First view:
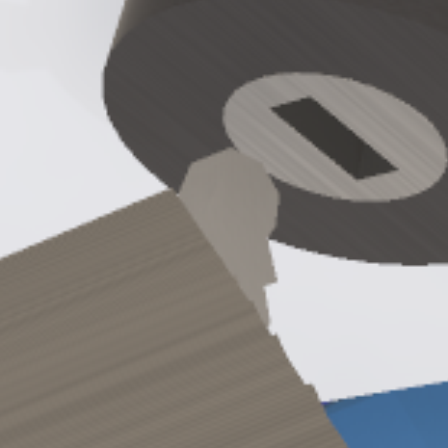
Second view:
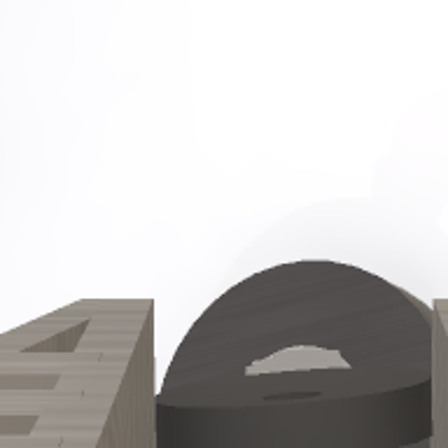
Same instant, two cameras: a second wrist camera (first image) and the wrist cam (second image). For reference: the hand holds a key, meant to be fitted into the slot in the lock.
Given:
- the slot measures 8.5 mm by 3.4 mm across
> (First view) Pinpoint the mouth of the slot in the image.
[334, 138]
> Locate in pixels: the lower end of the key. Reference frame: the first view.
[250, 186]
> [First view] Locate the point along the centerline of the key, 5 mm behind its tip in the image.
[235, 227]
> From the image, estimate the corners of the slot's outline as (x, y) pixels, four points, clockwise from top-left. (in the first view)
[268, 107], [310, 95], [399, 169], [356, 180]
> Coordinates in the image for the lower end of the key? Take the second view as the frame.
[294, 366]
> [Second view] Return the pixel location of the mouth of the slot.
[298, 424]
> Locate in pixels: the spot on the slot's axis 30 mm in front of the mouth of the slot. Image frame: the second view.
[117, 365]
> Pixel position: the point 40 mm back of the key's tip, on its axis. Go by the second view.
[294, 432]
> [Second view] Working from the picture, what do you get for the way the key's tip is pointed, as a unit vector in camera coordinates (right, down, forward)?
[0.00, 0.04, 1.00]
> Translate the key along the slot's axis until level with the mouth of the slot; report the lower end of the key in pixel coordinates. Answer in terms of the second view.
[312, 373]
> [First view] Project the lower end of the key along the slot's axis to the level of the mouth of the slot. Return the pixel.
[263, 136]
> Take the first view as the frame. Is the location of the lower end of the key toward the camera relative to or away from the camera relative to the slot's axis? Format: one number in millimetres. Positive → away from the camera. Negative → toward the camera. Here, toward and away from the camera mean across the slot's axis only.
1.8
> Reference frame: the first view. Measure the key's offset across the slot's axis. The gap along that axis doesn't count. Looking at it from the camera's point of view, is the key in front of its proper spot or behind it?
behind
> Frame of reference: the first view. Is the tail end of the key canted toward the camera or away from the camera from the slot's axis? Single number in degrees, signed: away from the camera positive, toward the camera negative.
-31
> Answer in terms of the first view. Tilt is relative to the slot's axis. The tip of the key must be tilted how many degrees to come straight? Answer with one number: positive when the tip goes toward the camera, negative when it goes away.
+31°
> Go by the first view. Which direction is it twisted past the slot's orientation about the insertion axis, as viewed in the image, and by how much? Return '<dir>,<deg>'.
clockwise,7
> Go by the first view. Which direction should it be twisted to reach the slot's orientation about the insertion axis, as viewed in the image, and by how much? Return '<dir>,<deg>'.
counterclockwise,7
